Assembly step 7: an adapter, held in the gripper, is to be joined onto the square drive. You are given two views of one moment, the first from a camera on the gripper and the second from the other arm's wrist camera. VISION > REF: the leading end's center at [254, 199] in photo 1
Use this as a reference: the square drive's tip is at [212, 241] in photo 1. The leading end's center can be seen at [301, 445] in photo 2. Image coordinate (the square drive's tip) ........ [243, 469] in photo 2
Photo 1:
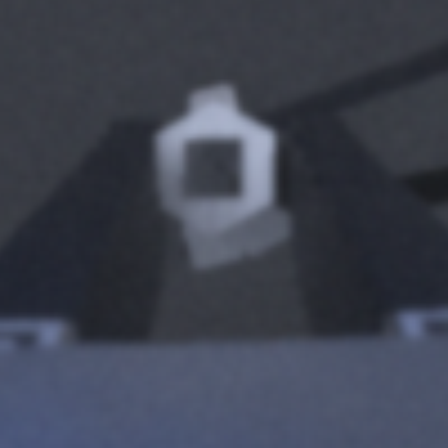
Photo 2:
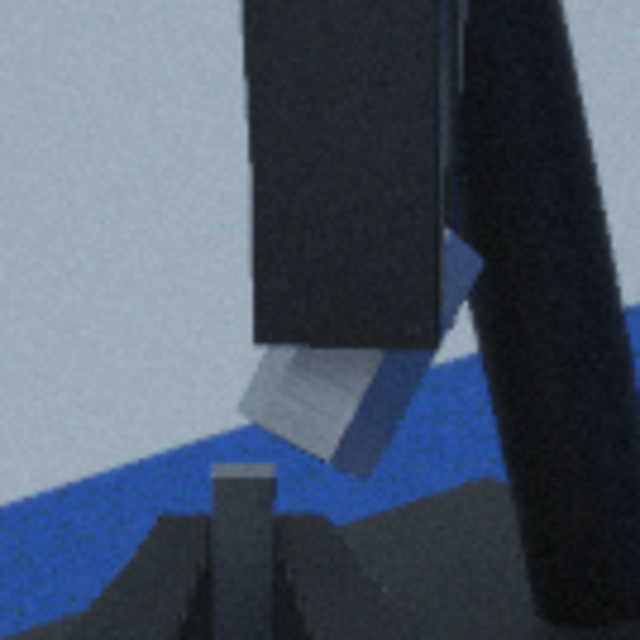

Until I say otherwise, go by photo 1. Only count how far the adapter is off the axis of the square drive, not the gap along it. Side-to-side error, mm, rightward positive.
8.4 mm

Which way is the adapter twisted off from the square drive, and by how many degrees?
Clockwise, 13°

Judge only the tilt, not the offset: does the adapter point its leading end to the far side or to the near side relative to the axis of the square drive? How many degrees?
Far side, 26°

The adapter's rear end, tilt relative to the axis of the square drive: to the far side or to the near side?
Near side

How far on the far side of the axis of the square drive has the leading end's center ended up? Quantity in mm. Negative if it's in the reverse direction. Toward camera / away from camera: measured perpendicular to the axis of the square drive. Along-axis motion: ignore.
-10.2

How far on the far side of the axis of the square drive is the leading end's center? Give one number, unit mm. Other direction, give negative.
-10.2

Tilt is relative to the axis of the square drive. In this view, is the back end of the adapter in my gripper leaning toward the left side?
Yes

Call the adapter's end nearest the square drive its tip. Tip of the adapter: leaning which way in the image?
Right
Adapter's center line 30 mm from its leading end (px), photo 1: [220, 173]
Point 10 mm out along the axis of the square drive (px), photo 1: [211, 259]
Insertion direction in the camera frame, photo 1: [0.01, -0.26, 0.97]
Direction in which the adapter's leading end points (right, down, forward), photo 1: [0.23, 0.17, 0.96]
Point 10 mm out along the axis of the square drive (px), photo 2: [243, 404]
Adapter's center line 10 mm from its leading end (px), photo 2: [334, 382]
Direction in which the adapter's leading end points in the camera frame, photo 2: [-0.46, 0.87, 0.15]
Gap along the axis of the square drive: 5.8 mm
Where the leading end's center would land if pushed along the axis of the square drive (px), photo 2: [300, 485]
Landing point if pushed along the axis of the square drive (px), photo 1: [253, 190]
